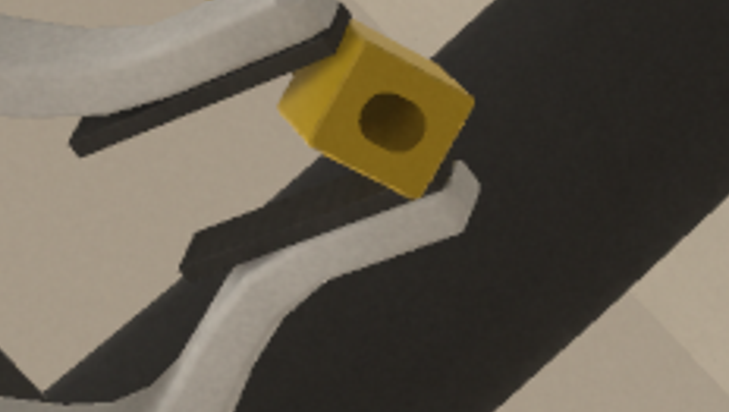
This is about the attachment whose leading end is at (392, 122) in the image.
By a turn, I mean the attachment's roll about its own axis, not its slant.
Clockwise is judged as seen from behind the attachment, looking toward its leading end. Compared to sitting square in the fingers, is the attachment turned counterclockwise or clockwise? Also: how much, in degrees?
Clockwise, 22°
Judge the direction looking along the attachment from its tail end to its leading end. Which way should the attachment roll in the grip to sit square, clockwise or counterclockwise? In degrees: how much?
Counterclockwise, 22°
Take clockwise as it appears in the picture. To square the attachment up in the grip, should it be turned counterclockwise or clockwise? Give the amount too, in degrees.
Clockwise, 22°
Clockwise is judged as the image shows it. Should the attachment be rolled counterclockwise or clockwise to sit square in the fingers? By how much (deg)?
Clockwise, 22°
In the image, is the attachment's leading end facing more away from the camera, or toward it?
Toward
